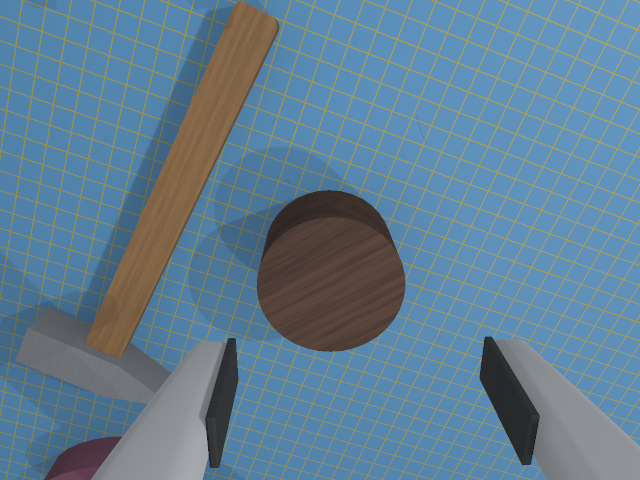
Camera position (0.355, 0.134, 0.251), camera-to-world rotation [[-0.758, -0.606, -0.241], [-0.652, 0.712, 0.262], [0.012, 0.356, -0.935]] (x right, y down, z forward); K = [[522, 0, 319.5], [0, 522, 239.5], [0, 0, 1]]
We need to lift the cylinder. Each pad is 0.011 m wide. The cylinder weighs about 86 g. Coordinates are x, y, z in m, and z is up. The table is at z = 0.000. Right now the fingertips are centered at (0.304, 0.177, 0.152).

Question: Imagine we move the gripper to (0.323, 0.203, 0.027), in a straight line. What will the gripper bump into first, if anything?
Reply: The cylinder

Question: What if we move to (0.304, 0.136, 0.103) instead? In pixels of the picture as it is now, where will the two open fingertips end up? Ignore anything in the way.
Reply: (347, 169) and (534, 168)

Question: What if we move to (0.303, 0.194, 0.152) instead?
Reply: (196, 413) and (430, 411)

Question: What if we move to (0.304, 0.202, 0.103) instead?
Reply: (210, 322) and (378, 321)

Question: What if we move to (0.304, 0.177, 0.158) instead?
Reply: (233, 375) and (490, 373)
